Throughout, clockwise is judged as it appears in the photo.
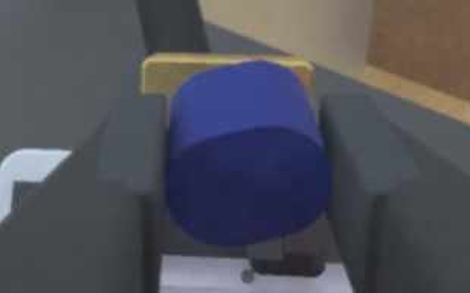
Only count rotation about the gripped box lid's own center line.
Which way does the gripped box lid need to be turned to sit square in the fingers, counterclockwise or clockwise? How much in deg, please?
15 degrees clockwise

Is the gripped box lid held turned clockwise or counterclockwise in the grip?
Counterclockwise
